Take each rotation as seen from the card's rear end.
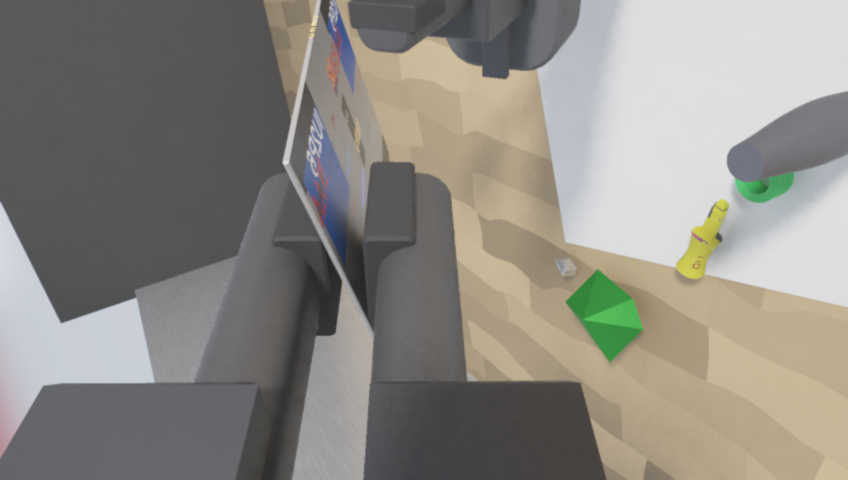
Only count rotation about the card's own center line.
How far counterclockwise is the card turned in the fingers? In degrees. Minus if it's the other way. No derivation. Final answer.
15
